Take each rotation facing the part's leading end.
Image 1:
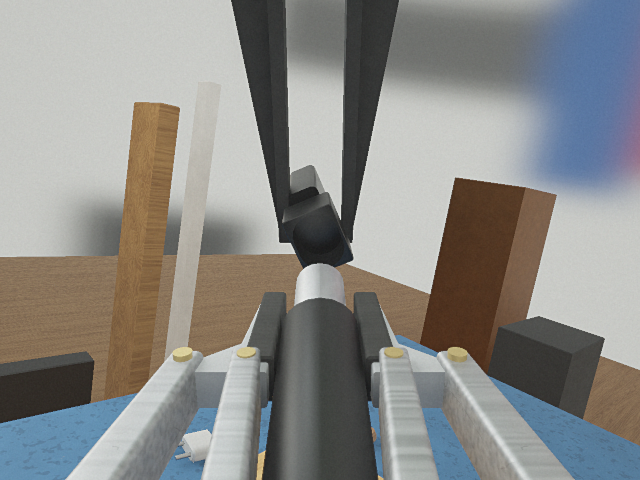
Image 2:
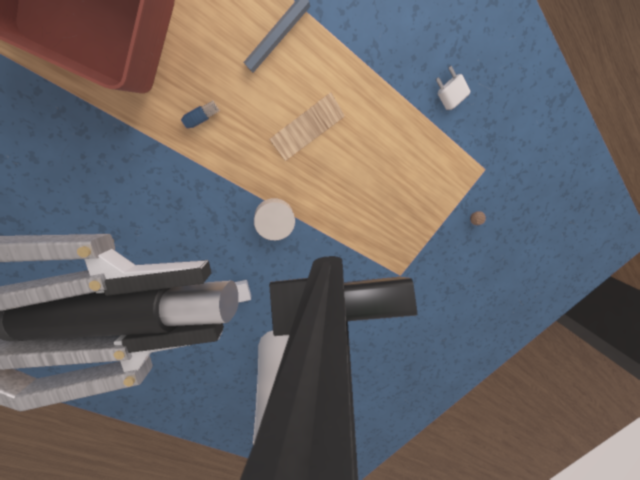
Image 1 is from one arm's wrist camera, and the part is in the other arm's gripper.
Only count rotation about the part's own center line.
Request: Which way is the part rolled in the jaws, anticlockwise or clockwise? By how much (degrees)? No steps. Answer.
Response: 23° anticlockwise
